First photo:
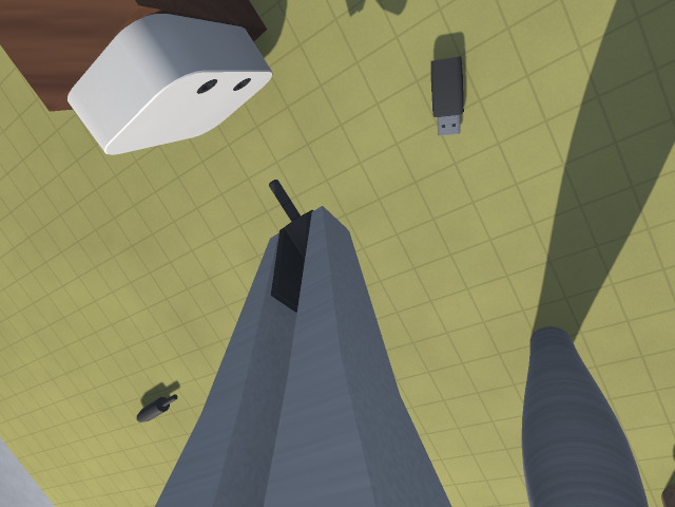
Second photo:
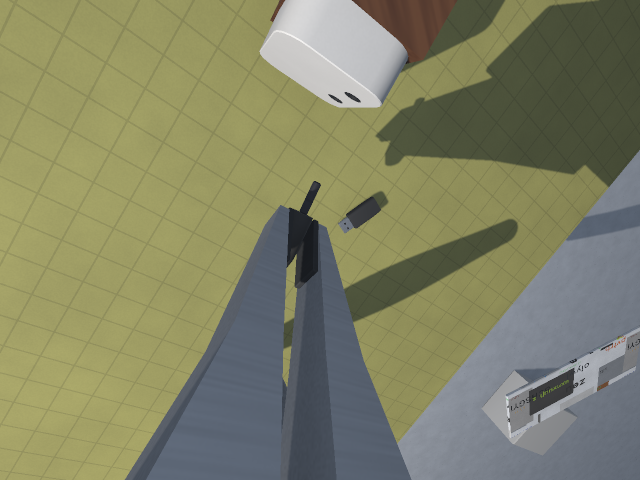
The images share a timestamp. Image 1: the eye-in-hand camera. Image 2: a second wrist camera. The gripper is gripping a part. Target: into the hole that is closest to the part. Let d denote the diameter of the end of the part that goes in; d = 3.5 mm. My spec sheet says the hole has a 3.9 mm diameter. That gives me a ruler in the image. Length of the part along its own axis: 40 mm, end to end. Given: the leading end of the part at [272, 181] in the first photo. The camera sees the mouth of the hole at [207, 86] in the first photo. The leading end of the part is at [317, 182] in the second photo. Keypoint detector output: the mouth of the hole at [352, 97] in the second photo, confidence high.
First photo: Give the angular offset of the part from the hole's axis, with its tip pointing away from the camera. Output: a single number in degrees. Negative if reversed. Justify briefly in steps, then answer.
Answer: If it were straight, the part would be seen about 86° from end-on
It's seen about 80° from end-on
Its tail end leans 86 - 80 = 6° closer to the camera, so its tip points farther from the camera
So: 6
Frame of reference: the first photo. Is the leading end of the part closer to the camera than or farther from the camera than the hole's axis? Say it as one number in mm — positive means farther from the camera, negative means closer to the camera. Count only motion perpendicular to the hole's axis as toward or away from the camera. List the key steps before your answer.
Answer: The first photo: tip at [272, 181], hole at [207, 86]
The second photo: tip at [317, 182], hole at [352, 97]
Let g be the gap along the axis, d the offset away from the first photo's camera, and s the offset to the right in the first photo
s ≈ 0.5 mm
In the first photo it looks 32.3 mm out along the axis: 0.96 g + 0.29 d = 32.3
In the second photo it looks 3.9 mm across the axis (right is positive): -0.73 d + 0.68 s = 3.9
Solving: g = 35.1 mm, d = -4.9 mm
So: -4.9
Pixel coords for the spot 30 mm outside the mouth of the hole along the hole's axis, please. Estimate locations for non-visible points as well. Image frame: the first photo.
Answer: [262, 169]
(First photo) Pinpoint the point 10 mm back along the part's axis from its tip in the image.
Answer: [289, 208]
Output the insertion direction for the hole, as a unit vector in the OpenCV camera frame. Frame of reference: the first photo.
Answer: [-0.54, -0.82, -0.16]
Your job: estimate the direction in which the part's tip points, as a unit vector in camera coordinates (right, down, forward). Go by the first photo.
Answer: [-0.53, -0.84, -0.05]
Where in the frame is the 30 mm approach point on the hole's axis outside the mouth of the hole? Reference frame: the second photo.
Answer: [315, 165]
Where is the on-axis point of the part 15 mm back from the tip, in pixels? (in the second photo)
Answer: [301, 215]
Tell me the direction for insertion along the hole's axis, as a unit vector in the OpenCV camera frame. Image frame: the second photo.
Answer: [0.49, -0.85, -0.19]
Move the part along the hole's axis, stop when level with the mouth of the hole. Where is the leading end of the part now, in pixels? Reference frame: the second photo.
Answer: [362, 101]
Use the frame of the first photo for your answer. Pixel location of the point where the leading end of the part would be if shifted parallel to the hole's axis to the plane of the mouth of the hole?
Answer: [205, 81]
